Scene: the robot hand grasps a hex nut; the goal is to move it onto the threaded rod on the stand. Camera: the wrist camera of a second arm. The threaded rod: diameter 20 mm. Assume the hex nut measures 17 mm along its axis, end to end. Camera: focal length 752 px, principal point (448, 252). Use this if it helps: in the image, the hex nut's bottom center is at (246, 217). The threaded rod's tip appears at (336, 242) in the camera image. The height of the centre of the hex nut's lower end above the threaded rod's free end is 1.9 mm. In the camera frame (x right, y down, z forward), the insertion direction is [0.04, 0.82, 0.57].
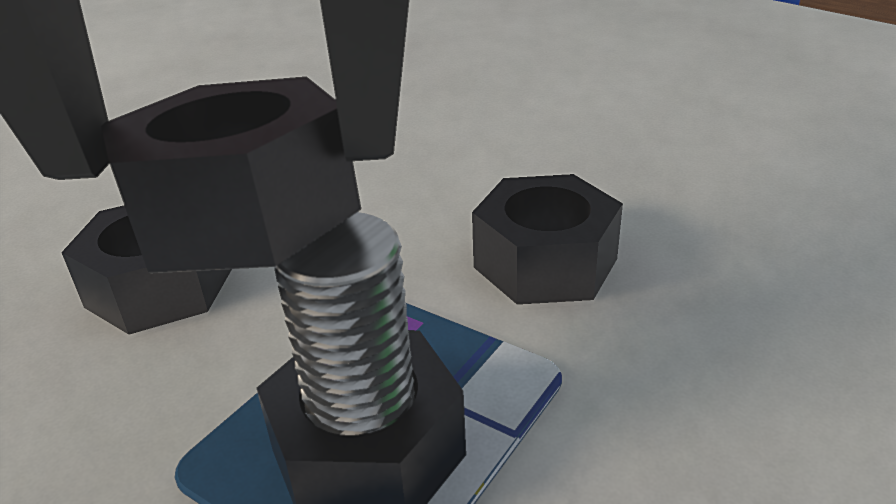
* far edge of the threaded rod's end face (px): (327, 213)
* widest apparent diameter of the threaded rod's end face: 120 px
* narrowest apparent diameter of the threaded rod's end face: 65 px
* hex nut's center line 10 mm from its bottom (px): (231, 158)
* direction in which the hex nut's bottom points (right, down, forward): [0.10, 0.86, 0.50]
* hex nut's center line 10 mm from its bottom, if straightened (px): (233, 161)
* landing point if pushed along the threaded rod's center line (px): (249, 227)
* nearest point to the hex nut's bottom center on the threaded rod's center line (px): (334, 232)

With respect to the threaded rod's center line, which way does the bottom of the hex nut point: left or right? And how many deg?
2 degrees right

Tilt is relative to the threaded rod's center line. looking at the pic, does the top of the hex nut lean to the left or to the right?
left

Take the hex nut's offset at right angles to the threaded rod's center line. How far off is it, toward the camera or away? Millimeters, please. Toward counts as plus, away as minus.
-9 mm

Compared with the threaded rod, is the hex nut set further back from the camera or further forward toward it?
Further back

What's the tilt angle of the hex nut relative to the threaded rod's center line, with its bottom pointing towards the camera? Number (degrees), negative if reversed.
5

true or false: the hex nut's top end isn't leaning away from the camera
false
